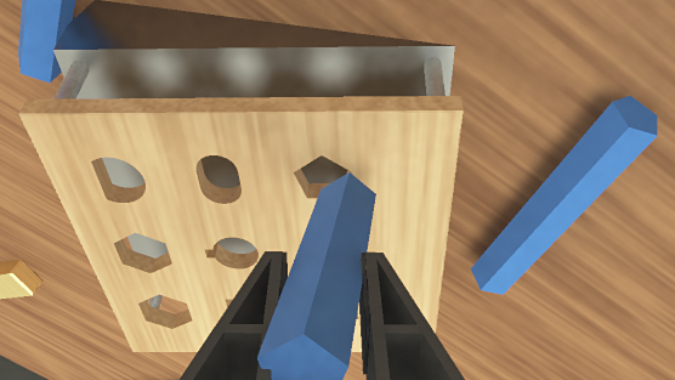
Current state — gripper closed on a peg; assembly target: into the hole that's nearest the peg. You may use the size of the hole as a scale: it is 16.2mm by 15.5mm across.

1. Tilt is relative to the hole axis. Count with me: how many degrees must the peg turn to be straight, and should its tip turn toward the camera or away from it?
21 degrees, toward the camera.

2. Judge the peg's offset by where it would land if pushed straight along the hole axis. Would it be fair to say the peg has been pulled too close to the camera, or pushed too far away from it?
pulled

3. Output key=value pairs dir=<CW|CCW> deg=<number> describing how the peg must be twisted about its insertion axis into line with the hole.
dir=CCW deg=3

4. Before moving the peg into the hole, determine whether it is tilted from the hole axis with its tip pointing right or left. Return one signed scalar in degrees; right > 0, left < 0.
5

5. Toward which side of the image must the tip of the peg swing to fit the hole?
Left

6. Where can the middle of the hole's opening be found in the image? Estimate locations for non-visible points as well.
(323, 179)

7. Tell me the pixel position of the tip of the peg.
(348, 200)

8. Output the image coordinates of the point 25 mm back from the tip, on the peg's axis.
(338, 237)

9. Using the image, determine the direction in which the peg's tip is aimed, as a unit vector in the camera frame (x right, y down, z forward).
[0.08, -0.48, 0.87]

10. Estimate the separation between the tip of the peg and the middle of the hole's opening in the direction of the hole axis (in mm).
9.0

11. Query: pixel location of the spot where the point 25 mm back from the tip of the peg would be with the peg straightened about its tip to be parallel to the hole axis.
(345, 269)

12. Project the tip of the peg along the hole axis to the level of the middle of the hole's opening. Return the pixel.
(348, 178)
